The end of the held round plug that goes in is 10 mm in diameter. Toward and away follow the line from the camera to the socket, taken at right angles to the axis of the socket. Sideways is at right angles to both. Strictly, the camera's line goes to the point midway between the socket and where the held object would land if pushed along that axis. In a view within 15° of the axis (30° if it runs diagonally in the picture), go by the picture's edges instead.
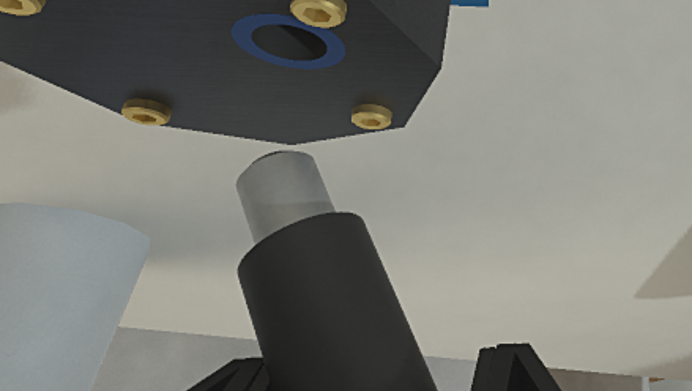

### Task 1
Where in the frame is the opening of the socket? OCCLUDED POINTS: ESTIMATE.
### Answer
(290, 43)
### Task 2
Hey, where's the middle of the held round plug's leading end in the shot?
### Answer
(273, 166)
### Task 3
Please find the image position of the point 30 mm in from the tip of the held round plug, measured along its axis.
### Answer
(346, 360)
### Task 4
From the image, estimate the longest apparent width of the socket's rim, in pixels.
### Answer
77 px
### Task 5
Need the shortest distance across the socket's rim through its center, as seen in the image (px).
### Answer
34 px
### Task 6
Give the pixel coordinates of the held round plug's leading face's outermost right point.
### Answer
(300, 161)
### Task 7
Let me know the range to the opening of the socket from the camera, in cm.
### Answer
10.9 cm
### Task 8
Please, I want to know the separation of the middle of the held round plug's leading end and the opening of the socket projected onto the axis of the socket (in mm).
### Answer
19 mm
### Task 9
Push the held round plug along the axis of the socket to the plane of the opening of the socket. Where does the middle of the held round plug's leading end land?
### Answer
(305, 53)
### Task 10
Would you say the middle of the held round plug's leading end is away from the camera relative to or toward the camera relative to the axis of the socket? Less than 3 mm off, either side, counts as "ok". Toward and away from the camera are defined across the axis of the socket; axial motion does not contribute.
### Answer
ok
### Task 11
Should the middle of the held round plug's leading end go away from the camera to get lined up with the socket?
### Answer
no
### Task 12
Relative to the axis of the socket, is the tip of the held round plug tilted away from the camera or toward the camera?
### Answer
away
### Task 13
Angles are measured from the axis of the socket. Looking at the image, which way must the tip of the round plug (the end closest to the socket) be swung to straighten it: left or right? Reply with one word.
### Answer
right
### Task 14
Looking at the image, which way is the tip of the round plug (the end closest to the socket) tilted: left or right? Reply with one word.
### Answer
left
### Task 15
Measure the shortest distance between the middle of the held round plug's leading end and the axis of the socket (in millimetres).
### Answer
3 mm
